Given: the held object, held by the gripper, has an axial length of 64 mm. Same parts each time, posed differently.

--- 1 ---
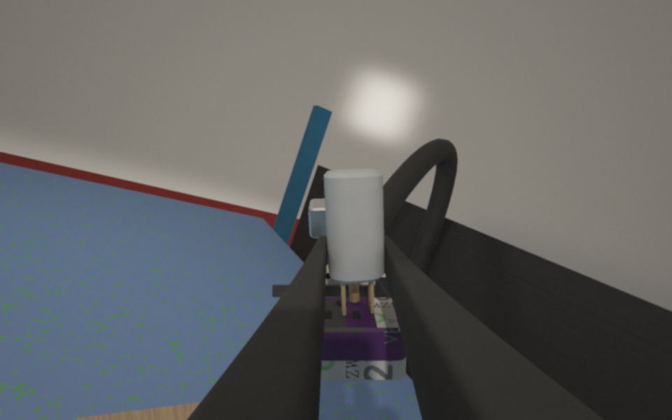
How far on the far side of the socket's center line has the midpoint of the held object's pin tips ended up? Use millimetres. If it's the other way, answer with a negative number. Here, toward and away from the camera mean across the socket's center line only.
0.5

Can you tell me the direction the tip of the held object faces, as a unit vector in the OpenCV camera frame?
[0.04, 0.98, 0.17]

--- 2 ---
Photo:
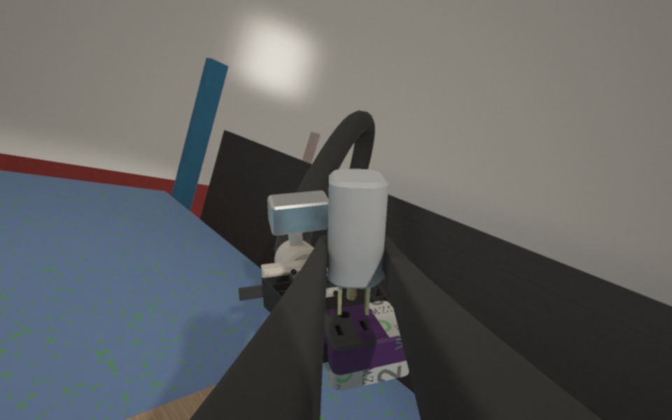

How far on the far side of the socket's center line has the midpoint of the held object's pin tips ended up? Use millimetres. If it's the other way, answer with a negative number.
-2.3

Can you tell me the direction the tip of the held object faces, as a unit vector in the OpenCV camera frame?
[-0.02, 0.95, 0.30]

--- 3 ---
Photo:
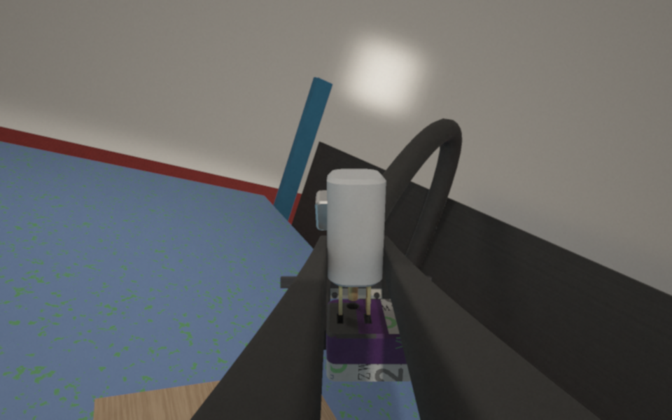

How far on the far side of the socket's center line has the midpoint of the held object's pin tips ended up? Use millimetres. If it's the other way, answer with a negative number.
0.0

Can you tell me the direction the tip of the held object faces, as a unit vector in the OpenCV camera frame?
[0.00, 0.96, 0.26]

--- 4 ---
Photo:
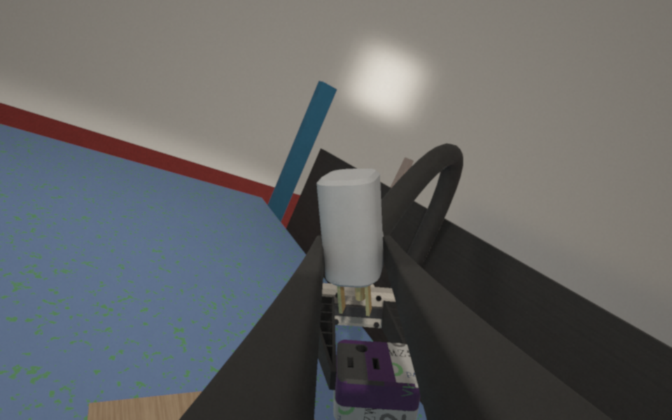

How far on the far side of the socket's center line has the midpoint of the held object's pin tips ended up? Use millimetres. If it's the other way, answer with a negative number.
-3.6

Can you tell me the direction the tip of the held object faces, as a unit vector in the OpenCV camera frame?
[0.08, 0.96, 0.27]

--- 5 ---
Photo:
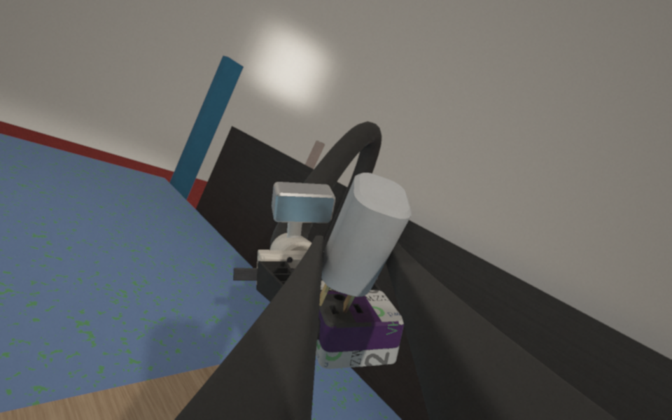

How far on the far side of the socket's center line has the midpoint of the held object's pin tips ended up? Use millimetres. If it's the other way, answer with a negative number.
-2.1

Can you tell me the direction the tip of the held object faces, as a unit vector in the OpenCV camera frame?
[-0.33, 0.81, 0.49]

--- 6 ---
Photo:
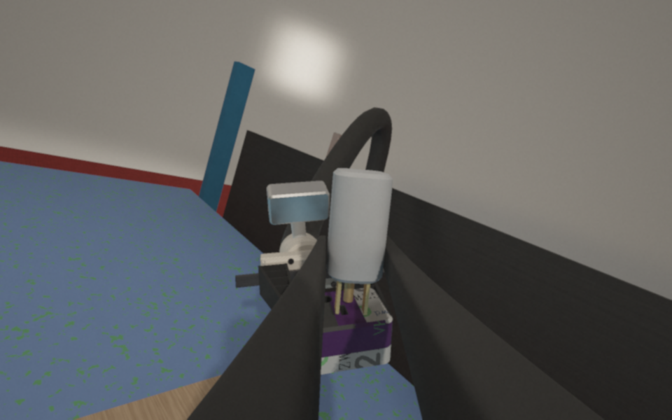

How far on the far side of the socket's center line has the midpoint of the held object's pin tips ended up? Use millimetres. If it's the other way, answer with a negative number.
-5.4

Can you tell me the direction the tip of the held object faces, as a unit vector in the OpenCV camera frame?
[-0.08, 0.98, 0.17]

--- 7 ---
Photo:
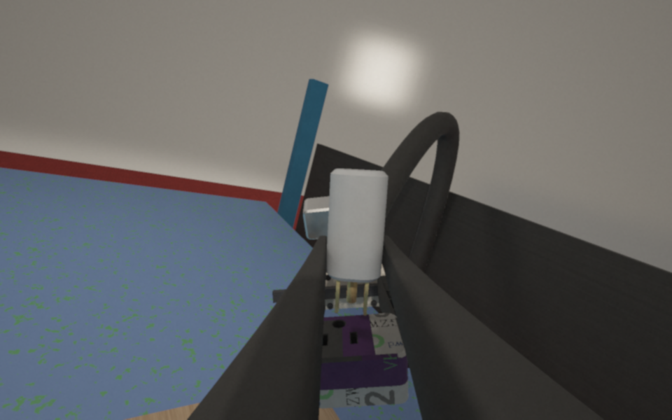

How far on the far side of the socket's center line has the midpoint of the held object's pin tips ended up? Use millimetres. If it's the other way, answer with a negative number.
8.3

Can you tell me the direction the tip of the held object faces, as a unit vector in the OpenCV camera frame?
[-0.05, 0.99, 0.14]

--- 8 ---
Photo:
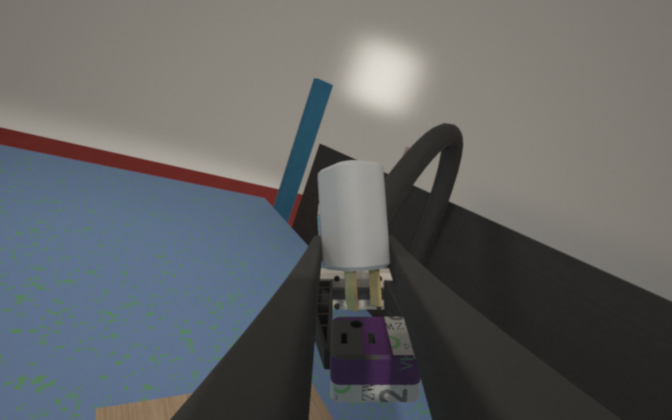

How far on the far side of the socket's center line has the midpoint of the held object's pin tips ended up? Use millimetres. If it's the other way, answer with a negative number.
-5.8

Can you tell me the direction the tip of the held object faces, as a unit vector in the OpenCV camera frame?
[0.06, 0.99, -0.08]
